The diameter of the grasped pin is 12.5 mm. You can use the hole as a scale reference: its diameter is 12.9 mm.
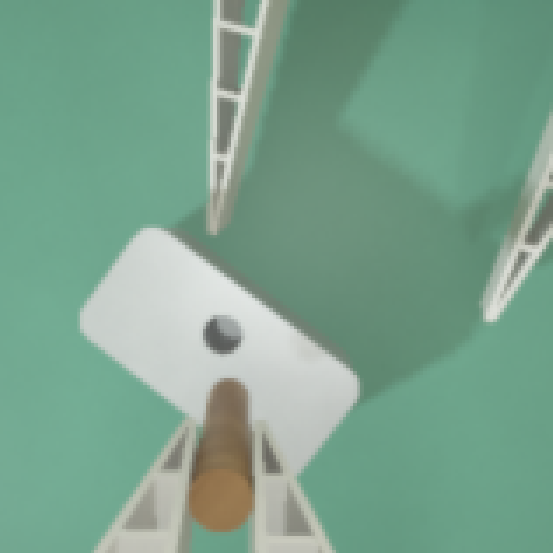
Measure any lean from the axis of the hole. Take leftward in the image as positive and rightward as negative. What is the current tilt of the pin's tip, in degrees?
5°

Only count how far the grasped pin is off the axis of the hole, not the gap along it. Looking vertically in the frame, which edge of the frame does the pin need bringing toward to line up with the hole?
The top edge

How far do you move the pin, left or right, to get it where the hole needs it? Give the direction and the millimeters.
3.7 mm left

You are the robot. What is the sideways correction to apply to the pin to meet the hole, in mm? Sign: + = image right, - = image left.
-3.7 mm

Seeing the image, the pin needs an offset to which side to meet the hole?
The left
